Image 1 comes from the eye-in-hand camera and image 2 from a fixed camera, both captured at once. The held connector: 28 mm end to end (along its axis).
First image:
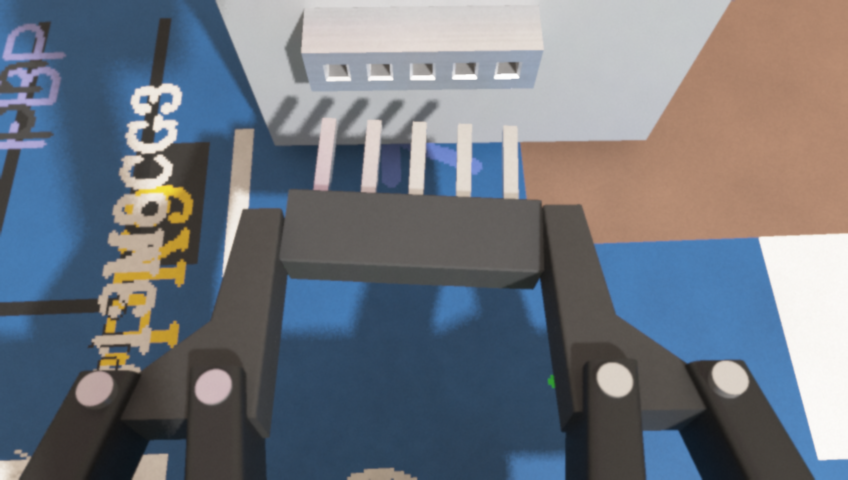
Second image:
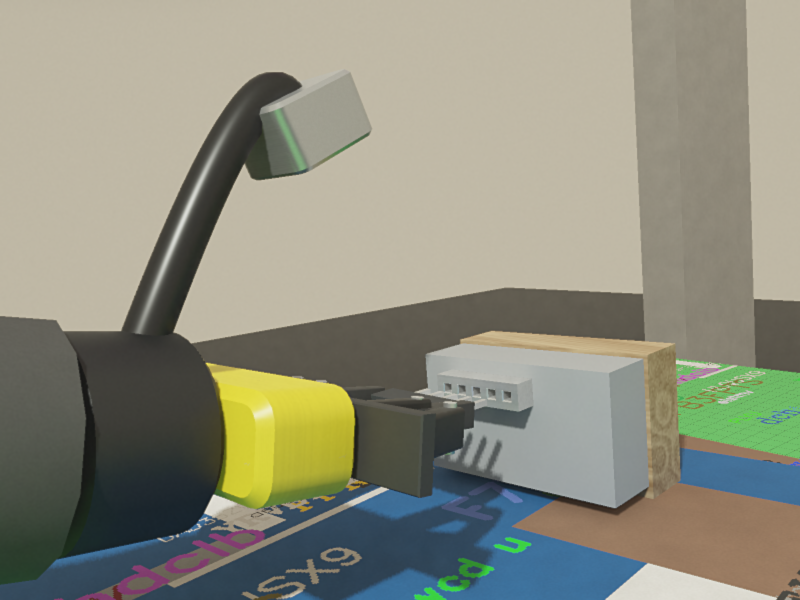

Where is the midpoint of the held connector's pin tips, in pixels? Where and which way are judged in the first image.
[419, 125]
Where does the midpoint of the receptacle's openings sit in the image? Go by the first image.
[422, 71]
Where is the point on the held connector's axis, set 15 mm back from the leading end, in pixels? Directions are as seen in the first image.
[415, 201]
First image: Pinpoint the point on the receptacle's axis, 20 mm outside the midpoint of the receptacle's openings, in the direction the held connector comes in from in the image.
[424, 165]
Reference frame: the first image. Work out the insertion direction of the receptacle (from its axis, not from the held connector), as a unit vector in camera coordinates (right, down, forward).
[-0.02, -0.92, 0.39]
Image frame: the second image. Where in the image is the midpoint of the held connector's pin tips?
[455, 396]
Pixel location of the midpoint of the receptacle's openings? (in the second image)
[476, 392]
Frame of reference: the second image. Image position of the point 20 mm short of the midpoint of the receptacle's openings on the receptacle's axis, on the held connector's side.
[445, 403]
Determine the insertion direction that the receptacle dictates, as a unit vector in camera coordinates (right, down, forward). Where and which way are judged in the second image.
[0.70, -0.14, 0.70]
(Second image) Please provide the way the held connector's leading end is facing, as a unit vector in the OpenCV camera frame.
[0.74, -0.14, 0.66]
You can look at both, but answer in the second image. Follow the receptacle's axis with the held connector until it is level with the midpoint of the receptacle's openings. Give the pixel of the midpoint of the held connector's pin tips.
[474, 389]
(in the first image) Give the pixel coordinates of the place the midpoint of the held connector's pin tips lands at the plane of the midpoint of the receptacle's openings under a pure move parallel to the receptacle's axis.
[418, 68]
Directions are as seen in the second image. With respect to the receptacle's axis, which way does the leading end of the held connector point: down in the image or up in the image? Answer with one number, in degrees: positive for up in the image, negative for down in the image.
-1.3
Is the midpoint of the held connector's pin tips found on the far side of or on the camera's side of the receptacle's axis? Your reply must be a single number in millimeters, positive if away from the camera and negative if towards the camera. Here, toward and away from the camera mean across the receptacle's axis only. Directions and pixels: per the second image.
0.4
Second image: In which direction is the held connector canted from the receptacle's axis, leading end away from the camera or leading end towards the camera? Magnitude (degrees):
3.3 deg towards
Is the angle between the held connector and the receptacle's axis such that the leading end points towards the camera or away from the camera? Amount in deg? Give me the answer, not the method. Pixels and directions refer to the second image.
3.3 deg towards
